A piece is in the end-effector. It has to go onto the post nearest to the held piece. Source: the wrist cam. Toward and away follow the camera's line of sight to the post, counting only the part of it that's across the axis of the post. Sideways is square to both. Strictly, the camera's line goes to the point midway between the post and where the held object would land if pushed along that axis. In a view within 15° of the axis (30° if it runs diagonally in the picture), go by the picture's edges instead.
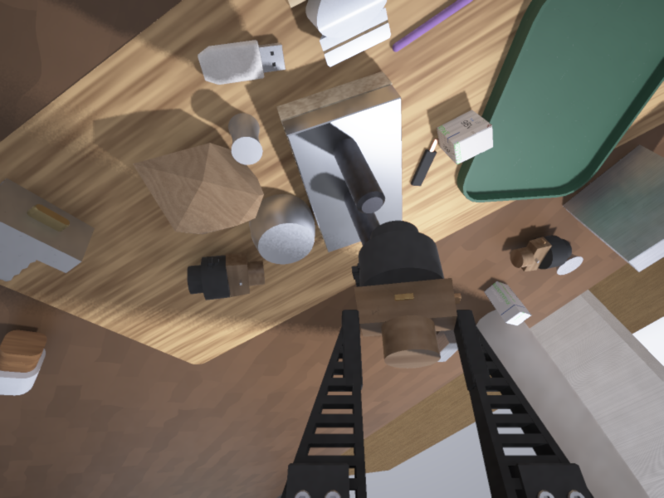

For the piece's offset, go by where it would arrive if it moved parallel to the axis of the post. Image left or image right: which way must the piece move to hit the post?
Image left
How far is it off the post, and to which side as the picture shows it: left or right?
3 mm to the right
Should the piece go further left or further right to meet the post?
left
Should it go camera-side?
No.
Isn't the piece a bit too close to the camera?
Yes
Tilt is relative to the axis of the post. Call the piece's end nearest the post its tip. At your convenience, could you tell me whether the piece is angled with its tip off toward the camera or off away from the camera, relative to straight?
Away
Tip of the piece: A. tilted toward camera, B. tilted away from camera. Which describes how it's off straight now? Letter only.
B
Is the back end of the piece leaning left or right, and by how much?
Left, 14°
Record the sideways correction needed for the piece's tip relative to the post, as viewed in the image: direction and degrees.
Left, 14°
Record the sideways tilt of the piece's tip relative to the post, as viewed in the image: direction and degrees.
Right, 14°
